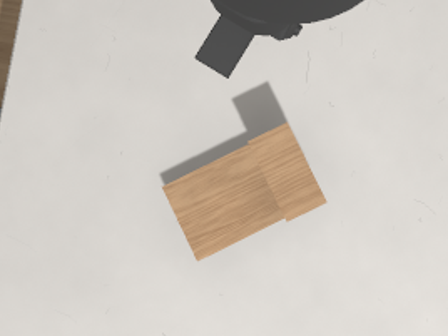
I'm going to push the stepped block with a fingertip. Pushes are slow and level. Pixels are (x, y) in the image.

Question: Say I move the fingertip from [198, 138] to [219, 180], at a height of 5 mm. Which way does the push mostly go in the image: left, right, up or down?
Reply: down

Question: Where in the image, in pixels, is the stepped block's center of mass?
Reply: [261, 183]

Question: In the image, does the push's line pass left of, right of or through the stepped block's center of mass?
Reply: Left of it

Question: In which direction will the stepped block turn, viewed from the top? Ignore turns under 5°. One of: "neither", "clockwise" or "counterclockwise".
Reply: counterclockwise
